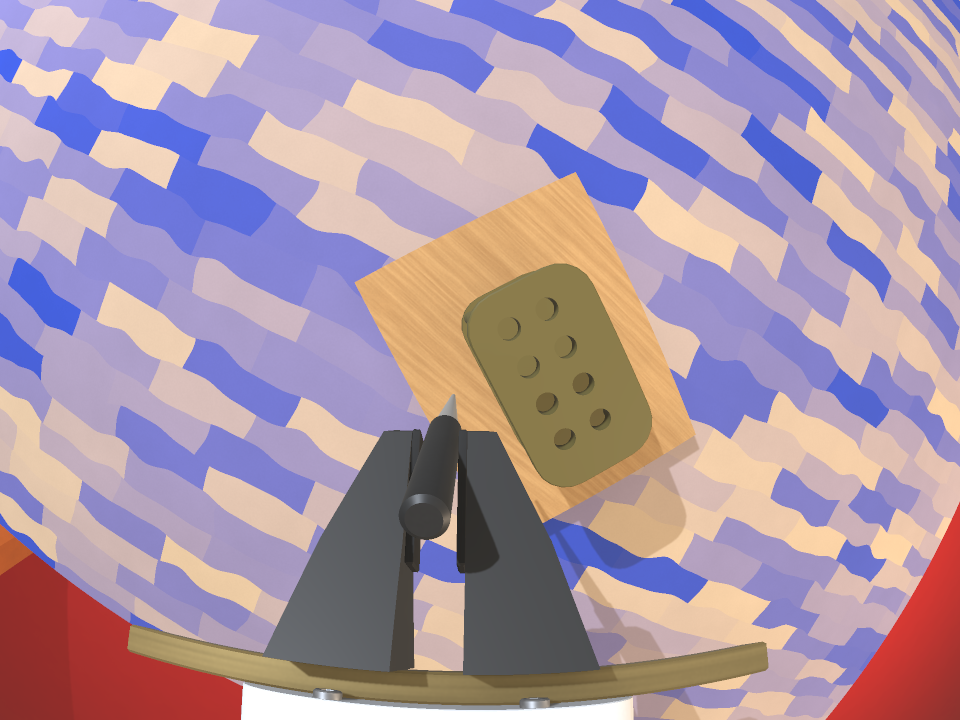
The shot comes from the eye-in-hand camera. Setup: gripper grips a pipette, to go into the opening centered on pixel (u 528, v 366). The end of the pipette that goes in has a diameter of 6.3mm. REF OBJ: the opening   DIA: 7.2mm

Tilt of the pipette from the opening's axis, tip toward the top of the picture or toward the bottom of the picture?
Up
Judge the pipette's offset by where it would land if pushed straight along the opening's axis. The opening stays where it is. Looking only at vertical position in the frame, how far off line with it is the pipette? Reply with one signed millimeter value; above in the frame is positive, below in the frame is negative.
-8.4 mm
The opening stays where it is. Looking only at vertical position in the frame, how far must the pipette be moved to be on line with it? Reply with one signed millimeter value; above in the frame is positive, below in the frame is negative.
+8.4 mm
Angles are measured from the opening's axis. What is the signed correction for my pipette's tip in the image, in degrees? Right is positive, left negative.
-5°
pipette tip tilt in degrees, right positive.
5
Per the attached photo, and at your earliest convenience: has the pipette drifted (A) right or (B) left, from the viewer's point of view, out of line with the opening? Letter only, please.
B
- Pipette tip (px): (453, 396)
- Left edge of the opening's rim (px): (517, 367)
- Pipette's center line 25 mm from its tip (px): (448, 418)
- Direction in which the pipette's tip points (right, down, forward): [0.00, -0.15, 0.99]
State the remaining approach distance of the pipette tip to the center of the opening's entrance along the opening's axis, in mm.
Hard to tell when looking along the axis: about 0 to 6 mm. A side view would settle it.
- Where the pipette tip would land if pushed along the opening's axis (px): (453, 395)
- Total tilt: 6 deg
